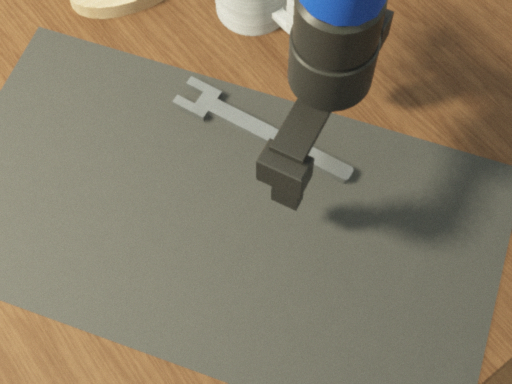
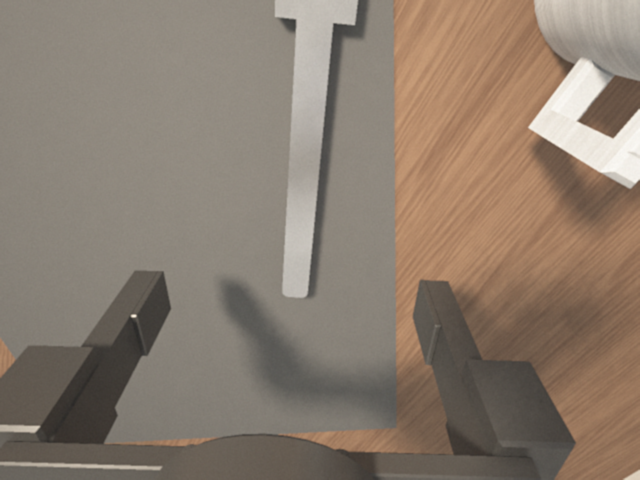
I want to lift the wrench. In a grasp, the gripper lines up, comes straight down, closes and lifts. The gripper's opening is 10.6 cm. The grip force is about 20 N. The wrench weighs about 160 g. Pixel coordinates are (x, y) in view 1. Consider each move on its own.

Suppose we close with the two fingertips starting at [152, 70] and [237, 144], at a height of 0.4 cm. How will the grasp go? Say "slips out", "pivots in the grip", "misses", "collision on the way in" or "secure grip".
secure grip

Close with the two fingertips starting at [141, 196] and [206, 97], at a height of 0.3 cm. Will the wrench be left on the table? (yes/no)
yes

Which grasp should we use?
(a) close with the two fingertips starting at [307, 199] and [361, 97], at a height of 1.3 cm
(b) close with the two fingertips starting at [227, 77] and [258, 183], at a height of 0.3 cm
(b)
